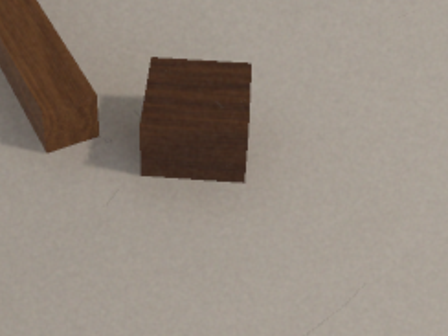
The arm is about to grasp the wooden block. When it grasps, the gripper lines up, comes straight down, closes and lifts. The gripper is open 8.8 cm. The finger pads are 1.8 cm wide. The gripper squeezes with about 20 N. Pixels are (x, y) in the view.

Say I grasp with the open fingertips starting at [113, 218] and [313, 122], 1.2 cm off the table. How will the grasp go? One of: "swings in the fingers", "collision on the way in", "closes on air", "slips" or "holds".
slips
